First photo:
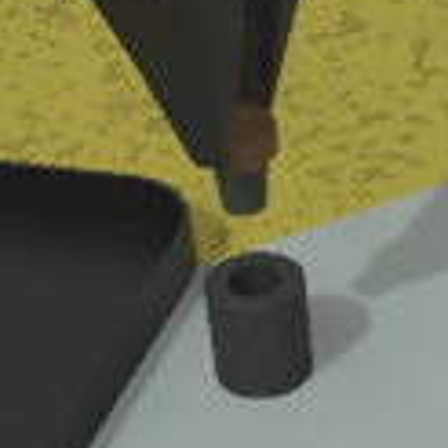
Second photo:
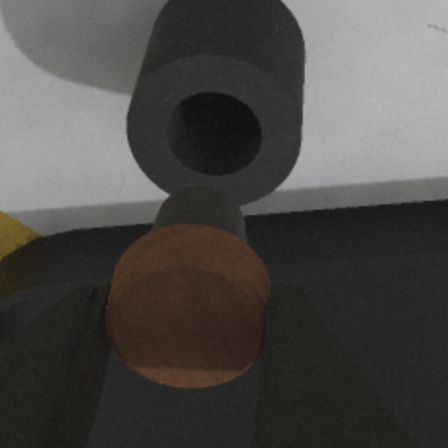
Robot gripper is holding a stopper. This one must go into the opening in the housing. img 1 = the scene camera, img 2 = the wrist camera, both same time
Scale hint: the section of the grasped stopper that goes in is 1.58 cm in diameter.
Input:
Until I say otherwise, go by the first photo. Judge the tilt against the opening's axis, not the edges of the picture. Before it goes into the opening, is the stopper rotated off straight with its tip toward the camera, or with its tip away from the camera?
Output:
It's rotated with its tip away from the camera.

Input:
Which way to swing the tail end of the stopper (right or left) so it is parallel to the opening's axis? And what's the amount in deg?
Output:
Left, 1 deg

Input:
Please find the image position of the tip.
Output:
(244, 202)

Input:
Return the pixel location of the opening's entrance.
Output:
(254, 280)

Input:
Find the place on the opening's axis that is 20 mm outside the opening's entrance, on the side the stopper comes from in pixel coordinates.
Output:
(247, 224)

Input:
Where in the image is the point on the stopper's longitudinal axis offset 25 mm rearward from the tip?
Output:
(237, 129)

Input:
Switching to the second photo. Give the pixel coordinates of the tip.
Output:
(200, 223)

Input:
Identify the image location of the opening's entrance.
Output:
(214, 134)

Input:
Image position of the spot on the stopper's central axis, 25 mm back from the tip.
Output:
(188, 320)

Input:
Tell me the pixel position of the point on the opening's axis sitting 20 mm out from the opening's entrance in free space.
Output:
(203, 197)

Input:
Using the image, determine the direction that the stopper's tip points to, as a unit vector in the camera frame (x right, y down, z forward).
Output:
[-0.06, -0.57, 0.82]

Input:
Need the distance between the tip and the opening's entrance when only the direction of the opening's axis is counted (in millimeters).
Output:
27 mm

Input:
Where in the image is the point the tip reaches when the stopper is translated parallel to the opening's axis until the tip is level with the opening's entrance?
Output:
(215, 135)

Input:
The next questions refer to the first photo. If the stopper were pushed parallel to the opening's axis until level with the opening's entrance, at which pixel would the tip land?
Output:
(253, 280)

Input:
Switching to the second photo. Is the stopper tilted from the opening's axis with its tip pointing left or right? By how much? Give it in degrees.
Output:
Left, 1 deg
